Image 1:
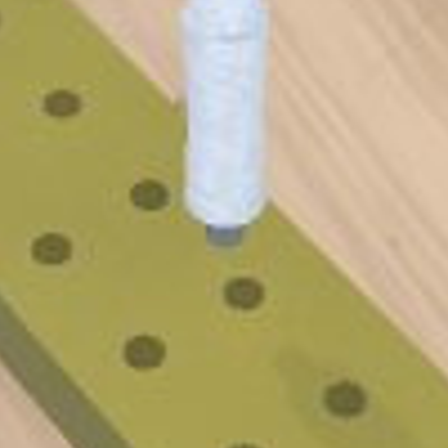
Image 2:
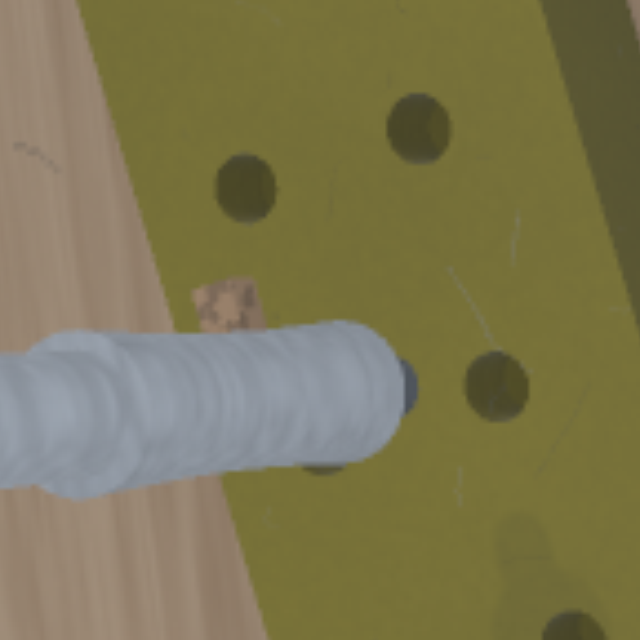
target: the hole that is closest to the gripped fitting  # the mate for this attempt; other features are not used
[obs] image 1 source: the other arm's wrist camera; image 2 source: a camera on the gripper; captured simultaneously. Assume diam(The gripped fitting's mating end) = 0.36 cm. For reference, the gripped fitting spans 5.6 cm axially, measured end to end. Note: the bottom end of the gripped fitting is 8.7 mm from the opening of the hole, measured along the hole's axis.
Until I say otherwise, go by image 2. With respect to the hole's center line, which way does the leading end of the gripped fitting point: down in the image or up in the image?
down
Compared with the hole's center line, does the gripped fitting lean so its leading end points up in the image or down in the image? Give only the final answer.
down
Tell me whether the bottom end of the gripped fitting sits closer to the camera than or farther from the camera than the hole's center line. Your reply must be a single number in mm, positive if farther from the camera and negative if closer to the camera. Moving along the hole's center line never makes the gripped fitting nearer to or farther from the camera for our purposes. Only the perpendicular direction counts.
2
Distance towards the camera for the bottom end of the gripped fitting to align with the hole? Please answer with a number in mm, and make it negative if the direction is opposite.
2
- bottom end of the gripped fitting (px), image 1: (225, 234)
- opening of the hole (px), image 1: (243, 293)
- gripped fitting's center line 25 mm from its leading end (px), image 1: (225, 32)
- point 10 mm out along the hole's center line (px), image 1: (247, 228)
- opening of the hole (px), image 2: (496, 387)
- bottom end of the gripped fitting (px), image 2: (390, 387)
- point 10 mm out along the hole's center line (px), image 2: (409, 409)
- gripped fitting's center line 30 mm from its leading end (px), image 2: (33, 418)
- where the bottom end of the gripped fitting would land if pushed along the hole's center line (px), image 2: (467, 370)
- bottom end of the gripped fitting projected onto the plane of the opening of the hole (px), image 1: (222, 291)
